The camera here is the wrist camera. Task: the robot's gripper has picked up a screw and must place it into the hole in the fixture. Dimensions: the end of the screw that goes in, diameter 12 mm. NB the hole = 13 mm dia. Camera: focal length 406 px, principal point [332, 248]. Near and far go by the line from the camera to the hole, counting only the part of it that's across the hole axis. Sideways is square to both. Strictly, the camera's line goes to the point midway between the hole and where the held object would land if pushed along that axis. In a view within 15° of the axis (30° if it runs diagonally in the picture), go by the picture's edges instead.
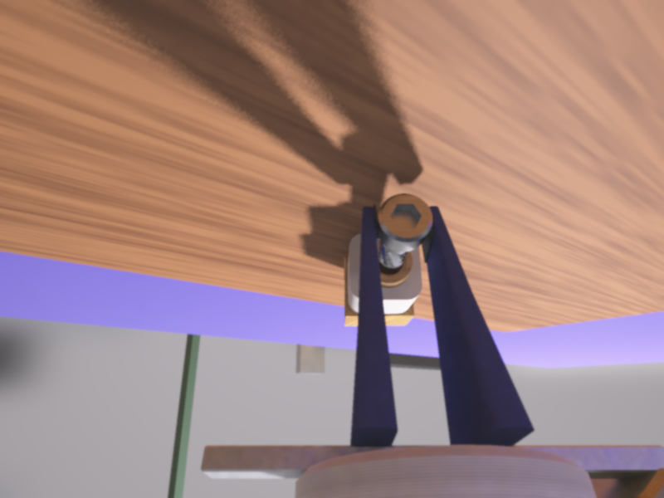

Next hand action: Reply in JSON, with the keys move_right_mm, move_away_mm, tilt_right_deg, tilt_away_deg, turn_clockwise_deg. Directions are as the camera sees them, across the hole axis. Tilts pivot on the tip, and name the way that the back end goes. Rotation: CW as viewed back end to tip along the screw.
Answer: {"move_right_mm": 0.1, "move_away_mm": 0.1, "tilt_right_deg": 0, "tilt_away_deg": 0, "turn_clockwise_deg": 0}
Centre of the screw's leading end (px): [391, 255]
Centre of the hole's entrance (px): [389, 260]
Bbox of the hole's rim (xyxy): [375, 247, 403, 274]
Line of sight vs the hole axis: 20 degrees
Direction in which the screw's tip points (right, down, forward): [0.01, 0.35, 0.94]
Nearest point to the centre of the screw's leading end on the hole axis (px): [391, 255]
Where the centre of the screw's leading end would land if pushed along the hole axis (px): [389, 260]
